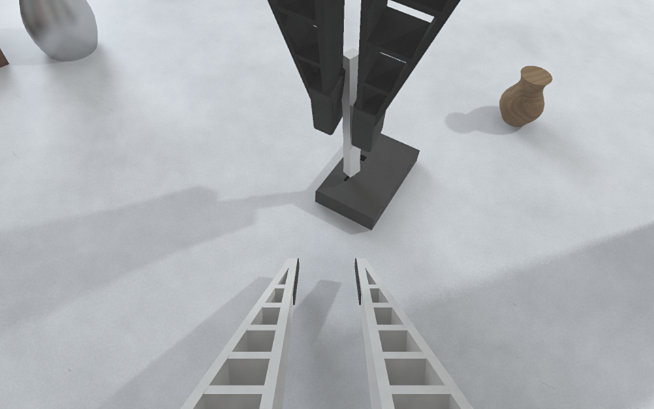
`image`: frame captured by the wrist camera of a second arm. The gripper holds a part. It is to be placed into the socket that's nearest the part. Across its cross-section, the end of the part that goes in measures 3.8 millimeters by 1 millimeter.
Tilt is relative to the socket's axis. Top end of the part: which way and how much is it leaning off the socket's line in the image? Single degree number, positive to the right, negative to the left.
-6°

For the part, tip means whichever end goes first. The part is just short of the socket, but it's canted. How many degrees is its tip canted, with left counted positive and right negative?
-6°

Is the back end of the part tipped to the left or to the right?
left

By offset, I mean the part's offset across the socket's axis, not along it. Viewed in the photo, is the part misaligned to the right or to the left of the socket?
Right
